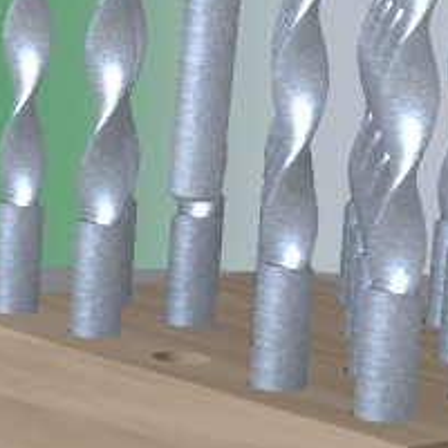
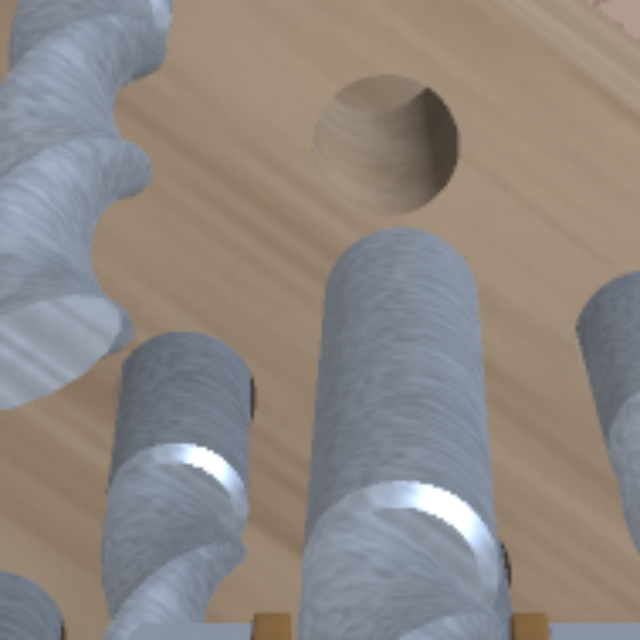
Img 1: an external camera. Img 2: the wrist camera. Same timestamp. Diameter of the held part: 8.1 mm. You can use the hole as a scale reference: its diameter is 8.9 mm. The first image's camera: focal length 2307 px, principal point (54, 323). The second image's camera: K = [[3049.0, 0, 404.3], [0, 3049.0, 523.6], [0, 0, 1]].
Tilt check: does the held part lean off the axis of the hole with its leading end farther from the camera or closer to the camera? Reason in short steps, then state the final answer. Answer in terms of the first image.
If it were straight, the held part would be seen about 82° from end-on
It's seen about 79° from end-on
Its tail end leans 82 - 79 = 3° closer to the camera, so its leading end points farther from the camera
Answer: farther
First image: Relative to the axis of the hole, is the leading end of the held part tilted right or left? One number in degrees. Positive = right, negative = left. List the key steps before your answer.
Leading end at (193, 197)
20 mm back along its center line: (206, 65)
If it were straight, that would be at (202, 63)
The difference has a component of 4.2 px right
At about 6.8 px/mm, that's 4.2 / 6.8 = 0.6 mm
Its tail end leans asin(0.6 / 20) = 2° that way, so its leading end points left
Answer: -2
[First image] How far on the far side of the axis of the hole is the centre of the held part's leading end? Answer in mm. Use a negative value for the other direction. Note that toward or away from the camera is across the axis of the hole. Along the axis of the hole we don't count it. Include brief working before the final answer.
The first image: leading end at (193, 197), hole at (182, 357)
The second image: leading end at (401, 297), hole at (385, 146)
Let g be the gap along the axis, d the offset away from the first image's camera, and s the offset to the right in the first image
s ≈ 0.1 mm
In the first image it looks 23.9 mm out along the axis: 0.98 g + 0.21 d = 23.9
In the second image it looks 8.0 mm out along the axis: 0.3 g + 0.95 d + 0.04 s = 8.0
Solving: g = 24.2 mm, d = 0.8 mm
Answer: 0.8
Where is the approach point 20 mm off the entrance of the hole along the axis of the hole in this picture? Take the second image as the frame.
(398, 256)
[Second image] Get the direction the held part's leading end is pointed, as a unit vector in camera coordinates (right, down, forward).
[0.00, -0.36, 0.93]
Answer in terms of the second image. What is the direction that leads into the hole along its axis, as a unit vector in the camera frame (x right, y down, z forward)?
[-0.04, -0.41, 0.91]
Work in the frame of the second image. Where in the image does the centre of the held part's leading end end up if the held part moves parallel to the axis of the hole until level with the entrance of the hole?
(385, 158)
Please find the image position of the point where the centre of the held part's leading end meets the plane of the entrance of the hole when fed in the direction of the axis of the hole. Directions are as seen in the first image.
(183, 356)
